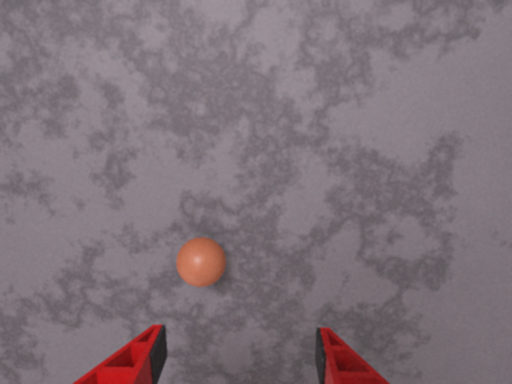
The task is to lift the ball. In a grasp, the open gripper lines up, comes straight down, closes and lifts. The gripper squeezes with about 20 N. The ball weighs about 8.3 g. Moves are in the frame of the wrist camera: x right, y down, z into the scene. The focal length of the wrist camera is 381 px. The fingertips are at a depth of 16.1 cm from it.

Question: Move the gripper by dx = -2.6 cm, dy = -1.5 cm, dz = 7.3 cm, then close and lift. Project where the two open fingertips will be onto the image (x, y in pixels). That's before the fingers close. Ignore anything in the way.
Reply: [153, 269] and [255, 271]

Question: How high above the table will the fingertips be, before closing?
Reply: 1.5 cm

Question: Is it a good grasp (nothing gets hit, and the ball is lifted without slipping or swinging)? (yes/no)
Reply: yes
